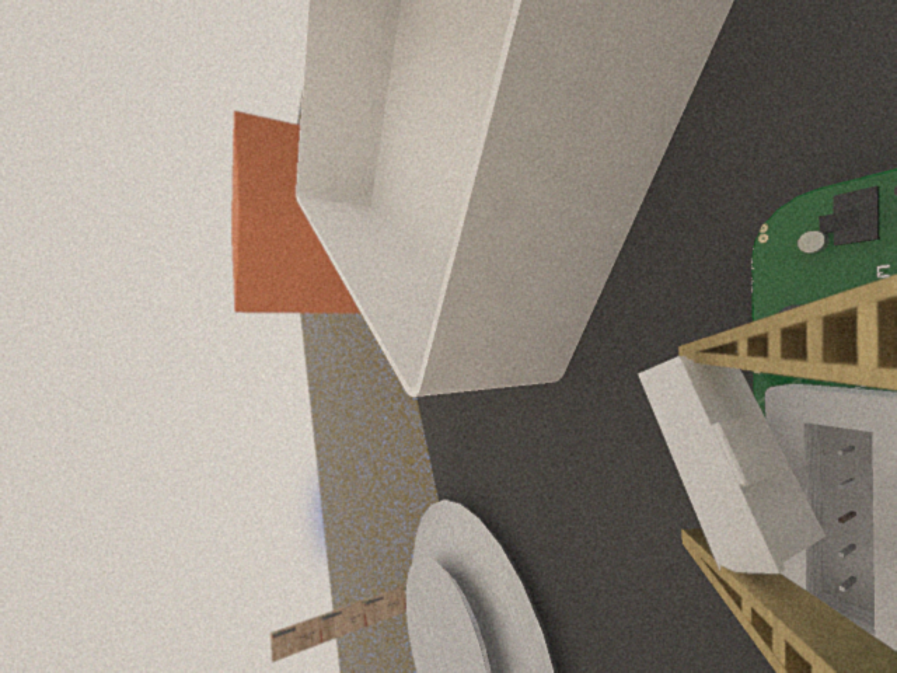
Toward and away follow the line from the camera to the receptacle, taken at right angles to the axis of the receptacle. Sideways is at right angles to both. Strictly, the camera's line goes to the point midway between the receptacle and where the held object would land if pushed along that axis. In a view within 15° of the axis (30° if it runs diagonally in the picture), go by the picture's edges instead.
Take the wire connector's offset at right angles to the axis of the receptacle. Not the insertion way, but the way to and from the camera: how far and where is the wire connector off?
1 mm too far from the camera
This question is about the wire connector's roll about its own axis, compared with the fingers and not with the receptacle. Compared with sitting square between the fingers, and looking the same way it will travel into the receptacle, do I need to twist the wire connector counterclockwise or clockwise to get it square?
clockwise
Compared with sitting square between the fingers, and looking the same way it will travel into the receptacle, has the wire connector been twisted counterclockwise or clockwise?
counterclockwise
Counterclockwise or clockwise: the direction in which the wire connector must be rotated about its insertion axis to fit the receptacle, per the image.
clockwise
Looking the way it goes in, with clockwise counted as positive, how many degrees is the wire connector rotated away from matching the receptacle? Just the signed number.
-25
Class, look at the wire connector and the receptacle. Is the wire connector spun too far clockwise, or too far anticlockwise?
anticlockwise
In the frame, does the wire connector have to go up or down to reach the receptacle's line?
It has to go down in the frame.
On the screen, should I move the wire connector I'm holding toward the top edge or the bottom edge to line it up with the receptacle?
bottom
